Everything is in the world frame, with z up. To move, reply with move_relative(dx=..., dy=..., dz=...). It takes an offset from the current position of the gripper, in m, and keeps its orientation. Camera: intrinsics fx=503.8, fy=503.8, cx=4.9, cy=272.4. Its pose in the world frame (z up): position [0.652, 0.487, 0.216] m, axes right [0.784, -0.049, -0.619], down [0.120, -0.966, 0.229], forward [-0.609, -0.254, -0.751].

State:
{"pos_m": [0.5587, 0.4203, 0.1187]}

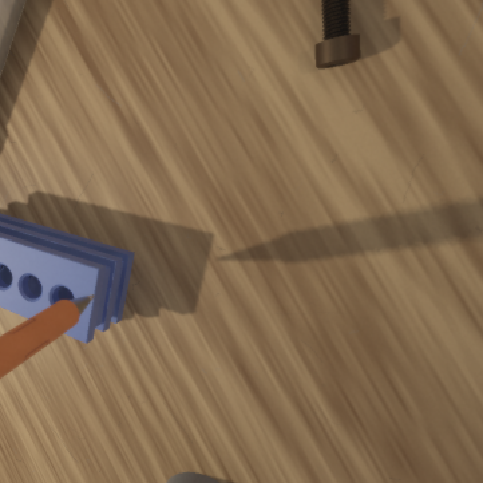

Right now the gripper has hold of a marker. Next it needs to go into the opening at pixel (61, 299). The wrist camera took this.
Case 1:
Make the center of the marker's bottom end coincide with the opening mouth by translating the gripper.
move_relative(dx=-0.0172, dy=-0.0051, dz=-0.0026)

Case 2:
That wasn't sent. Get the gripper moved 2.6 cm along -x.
move_relative(dx=-0.0260, dy=0.0000, dz=0.0000)
